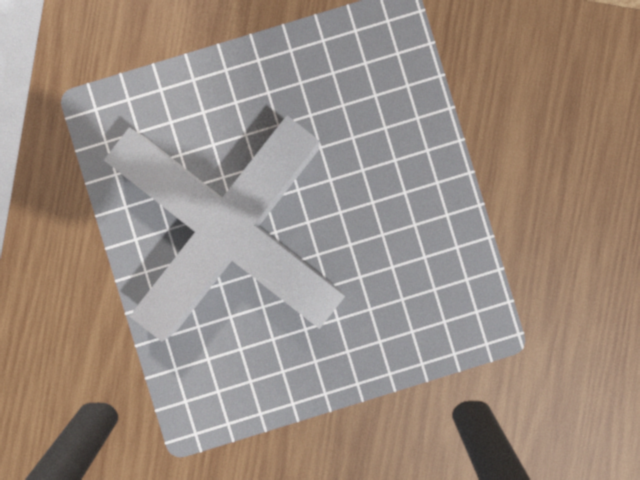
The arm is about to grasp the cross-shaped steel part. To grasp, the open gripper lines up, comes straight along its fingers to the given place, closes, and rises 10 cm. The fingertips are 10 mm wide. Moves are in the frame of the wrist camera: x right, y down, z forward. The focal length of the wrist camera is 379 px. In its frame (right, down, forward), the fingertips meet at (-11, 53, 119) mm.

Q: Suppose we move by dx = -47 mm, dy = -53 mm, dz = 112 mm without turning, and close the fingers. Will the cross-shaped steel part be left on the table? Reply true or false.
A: true

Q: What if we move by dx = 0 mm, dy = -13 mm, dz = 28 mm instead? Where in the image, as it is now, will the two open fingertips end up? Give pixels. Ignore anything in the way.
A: (159, 343) and (425, 342)

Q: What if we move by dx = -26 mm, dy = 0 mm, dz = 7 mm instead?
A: (53, 402) and (365, 400)

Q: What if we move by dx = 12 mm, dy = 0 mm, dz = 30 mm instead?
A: (190, 377) and (453, 375)

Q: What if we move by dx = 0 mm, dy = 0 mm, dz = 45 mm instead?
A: (175, 364) and (414, 363)

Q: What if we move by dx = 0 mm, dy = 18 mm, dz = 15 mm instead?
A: (143, 442) and (435, 440)

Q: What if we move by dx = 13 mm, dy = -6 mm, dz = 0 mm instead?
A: (162, 392) and (491, 391)

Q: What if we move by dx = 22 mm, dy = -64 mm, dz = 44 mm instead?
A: (226, 216) and (466, 216)

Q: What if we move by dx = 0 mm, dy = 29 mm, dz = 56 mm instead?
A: (184, 420) and (408, 418)
